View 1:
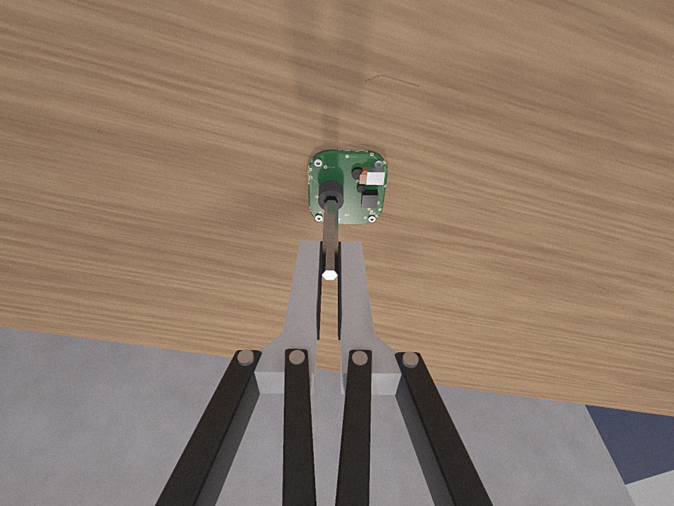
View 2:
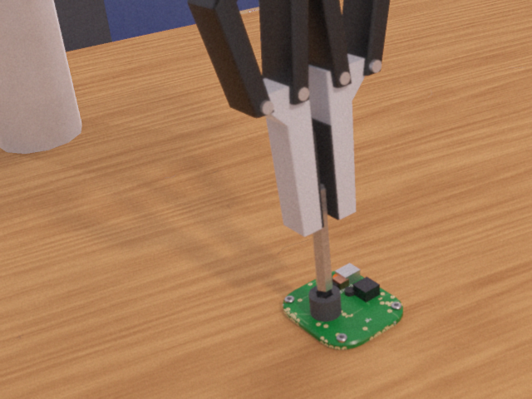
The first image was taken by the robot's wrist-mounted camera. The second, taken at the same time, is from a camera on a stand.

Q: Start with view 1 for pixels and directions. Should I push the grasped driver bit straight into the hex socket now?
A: Yes. It's lined up and straight, so guide it straight in.
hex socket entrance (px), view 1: (330, 201)
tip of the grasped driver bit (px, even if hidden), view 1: (331, 204)
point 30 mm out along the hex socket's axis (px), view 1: (330, 241)
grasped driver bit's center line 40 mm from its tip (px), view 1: (330, 262)
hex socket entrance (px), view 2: (324, 293)
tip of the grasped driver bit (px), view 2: (324, 287)
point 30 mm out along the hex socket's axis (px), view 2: (319, 231)
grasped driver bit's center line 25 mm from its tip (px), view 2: (320, 235)
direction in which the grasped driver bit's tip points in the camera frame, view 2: [0.10, 0.87, 0.49]
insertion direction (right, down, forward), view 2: [0.10, 0.87, 0.49]
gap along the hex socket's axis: 2.9 mm
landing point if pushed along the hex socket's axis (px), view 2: (325, 293)
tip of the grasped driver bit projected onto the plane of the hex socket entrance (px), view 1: (331, 201)
